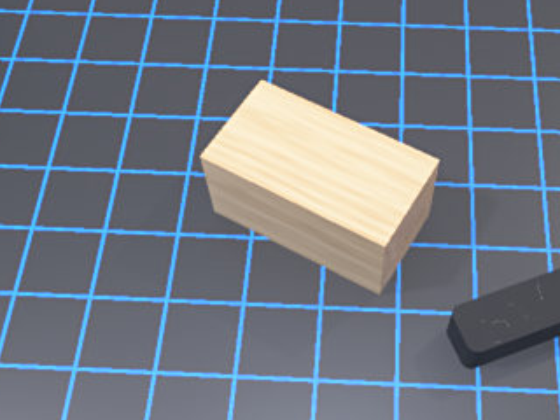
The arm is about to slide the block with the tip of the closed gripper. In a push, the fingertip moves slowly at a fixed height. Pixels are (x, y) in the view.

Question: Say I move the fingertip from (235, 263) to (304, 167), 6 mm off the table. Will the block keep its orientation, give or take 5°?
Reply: No.
